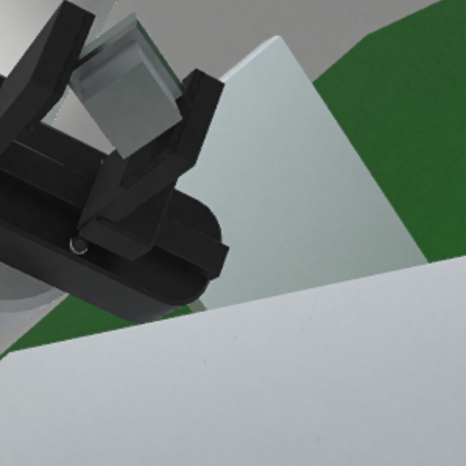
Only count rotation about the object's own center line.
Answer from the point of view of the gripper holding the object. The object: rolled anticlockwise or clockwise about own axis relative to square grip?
Anticlockwise
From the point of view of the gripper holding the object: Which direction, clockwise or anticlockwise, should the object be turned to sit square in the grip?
Clockwise
